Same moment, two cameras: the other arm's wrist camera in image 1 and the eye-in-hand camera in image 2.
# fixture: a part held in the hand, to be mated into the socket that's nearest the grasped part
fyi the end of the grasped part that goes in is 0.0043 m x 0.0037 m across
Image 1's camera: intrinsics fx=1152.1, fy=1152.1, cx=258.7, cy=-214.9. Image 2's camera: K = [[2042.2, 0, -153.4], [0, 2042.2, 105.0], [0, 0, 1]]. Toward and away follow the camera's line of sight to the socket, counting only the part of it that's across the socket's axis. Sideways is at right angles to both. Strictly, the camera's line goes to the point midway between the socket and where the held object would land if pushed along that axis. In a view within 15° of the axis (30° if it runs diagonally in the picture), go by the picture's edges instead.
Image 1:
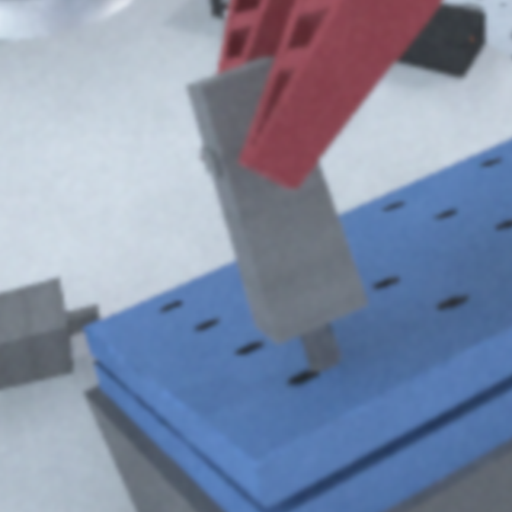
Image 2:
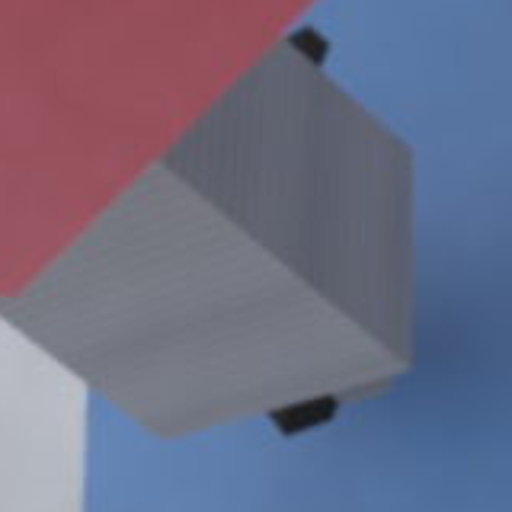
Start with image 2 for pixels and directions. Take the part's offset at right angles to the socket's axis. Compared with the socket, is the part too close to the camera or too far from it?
Too close
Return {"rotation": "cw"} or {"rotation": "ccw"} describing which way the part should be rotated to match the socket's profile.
{"rotation": "ccw"}
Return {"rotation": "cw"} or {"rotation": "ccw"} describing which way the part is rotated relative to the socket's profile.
{"rotation": "cw"}
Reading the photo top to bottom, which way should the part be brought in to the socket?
Toward the bottom
